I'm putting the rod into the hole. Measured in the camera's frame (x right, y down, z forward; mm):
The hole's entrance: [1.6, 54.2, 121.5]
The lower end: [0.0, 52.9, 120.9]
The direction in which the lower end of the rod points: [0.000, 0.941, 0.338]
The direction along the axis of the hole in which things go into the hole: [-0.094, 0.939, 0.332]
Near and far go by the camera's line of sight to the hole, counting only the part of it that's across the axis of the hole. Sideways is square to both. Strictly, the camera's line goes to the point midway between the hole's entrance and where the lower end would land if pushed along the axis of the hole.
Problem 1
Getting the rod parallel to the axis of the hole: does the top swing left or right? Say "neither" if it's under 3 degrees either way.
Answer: right
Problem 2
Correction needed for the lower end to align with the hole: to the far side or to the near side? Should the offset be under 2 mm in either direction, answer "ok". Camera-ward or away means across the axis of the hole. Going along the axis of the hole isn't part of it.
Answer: ok
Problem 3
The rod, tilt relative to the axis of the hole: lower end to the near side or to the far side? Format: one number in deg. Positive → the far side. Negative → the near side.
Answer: +1
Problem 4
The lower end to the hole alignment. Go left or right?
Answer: right
